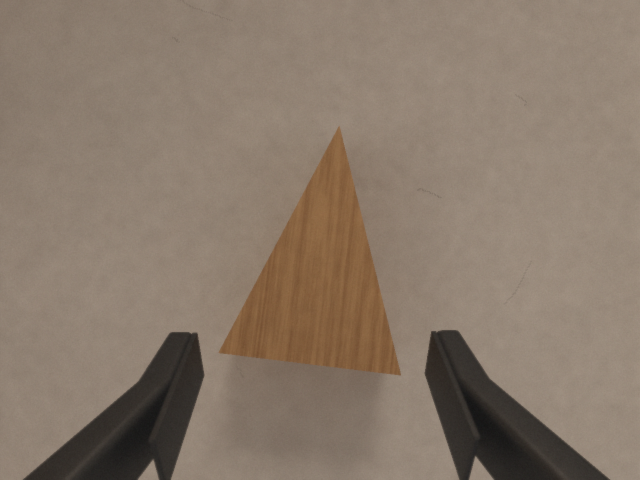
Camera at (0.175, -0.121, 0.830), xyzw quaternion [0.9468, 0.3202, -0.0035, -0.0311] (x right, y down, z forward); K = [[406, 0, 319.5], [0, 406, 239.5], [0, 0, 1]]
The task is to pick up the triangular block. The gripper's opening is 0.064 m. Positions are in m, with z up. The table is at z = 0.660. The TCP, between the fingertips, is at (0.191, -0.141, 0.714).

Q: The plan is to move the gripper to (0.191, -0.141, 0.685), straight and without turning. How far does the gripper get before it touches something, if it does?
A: About 0.021 m

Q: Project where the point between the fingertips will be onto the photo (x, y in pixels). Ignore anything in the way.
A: (314, 335)

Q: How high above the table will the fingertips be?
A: 0.025 m

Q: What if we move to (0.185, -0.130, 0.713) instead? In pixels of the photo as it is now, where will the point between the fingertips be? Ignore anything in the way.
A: (323, 310)

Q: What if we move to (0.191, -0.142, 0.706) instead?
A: (313, 349)

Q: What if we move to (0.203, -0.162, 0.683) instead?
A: (308, 403)
